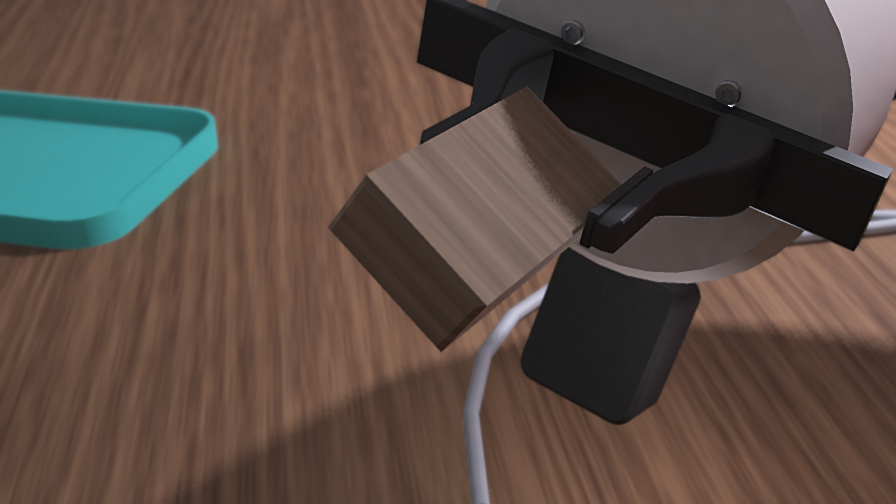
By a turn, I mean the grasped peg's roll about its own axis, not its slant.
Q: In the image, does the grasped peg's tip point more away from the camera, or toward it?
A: toward
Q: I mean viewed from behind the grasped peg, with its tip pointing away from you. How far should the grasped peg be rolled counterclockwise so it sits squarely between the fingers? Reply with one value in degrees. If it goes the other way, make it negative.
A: -25
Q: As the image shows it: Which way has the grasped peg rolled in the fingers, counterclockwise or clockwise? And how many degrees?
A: 25° clockwise
